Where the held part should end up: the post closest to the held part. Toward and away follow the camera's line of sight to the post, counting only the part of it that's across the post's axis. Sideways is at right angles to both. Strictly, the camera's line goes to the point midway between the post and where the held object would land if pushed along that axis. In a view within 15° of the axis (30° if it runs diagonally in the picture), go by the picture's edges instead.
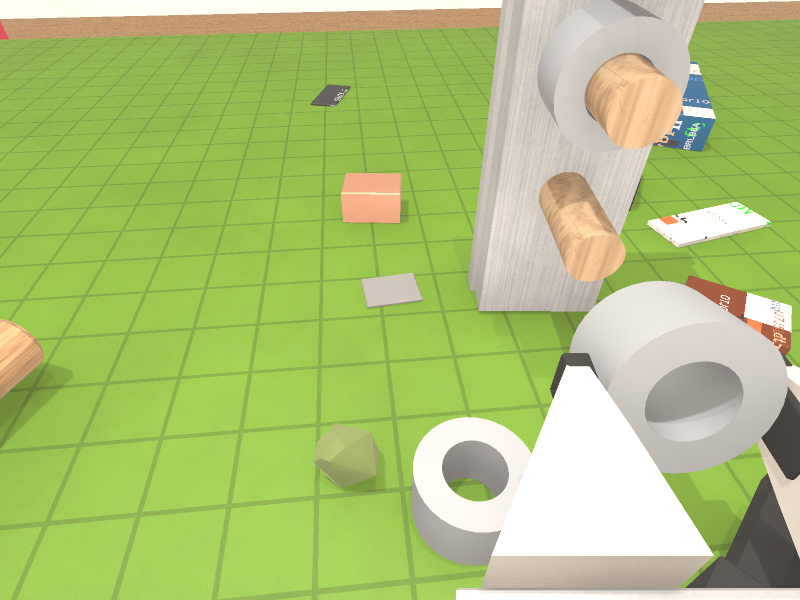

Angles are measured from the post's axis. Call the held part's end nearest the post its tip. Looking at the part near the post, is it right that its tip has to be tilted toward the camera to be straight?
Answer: Yes

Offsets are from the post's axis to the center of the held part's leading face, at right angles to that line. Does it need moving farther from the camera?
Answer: Yes.

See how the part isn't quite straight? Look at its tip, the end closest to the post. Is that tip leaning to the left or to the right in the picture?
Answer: Left

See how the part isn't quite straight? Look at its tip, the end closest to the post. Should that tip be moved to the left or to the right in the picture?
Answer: Right

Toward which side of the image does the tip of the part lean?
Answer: Left
